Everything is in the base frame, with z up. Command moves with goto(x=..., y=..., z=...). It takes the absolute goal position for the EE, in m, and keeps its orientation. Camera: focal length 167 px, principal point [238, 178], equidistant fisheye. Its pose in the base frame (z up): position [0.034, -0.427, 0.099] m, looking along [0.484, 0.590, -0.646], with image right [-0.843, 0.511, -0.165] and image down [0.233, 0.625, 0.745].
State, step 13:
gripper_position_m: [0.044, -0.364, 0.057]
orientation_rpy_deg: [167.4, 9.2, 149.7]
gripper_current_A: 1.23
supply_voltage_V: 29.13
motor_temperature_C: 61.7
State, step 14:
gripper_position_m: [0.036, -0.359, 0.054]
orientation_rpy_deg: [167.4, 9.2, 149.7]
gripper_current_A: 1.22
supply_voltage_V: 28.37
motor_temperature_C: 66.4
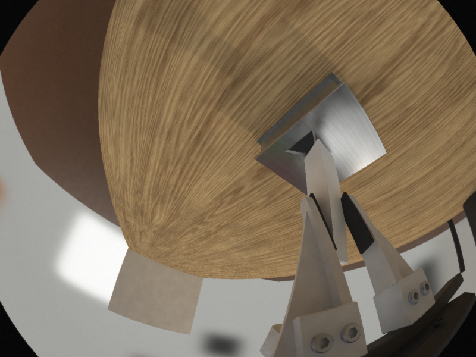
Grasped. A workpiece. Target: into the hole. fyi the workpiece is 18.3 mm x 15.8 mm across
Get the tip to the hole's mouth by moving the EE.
goto(x=0.042, y=-0.363, z=0.053)

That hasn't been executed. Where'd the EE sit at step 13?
[0.044, -0.364, 0.057]
